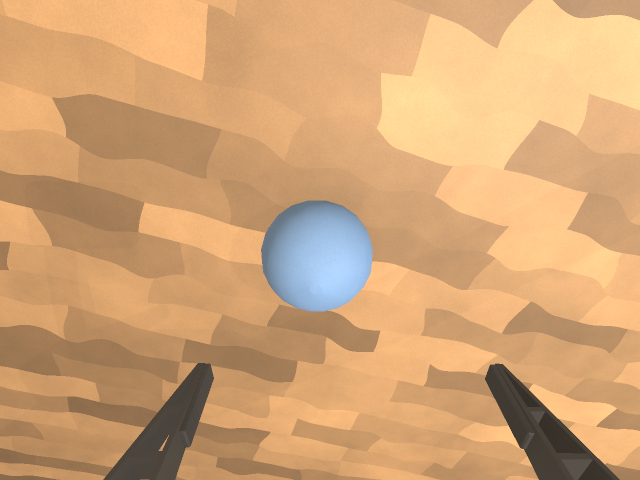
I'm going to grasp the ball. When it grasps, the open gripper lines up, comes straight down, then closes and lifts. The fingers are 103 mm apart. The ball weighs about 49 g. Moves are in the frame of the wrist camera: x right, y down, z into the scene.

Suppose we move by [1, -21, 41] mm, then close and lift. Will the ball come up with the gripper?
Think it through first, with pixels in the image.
Open fingertips: [242, 295] and [446, 295]
Their height above the table: 32 mm
Way in: clear.
The fingers overlap it by 16 mm from their tips.
They only catch its edge, so the first finger pushes it aside.
Answer: No.
